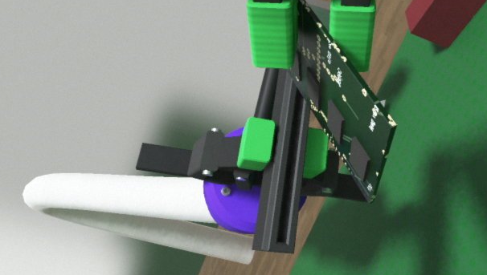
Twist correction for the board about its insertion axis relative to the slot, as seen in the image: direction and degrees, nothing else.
clockwise 31°
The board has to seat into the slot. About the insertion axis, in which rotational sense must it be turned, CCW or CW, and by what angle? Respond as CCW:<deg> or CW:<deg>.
CW:31
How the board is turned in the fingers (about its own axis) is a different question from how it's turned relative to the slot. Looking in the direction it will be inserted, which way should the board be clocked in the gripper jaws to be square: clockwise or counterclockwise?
Clockwise
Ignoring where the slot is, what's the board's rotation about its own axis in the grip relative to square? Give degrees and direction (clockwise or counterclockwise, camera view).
31° counterclockwise
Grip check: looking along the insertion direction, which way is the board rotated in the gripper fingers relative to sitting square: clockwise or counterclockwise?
Counterclockwise
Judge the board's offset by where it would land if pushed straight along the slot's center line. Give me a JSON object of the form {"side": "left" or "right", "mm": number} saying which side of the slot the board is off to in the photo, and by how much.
{"side": "right", "mm": 1.8}
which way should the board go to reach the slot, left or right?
left
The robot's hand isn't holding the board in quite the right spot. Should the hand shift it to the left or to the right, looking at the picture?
It should shift it to the left.
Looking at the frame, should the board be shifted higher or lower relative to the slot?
Lower
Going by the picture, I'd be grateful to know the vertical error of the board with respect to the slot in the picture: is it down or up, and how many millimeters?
Up, 5.2 mm
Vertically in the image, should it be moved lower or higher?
Lower
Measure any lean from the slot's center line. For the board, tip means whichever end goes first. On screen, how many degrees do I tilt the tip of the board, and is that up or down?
15°, up
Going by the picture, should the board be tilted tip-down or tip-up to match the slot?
tip-up
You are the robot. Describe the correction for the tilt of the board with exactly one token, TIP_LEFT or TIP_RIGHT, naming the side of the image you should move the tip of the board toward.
TIP_LEFT
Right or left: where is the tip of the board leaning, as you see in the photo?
right
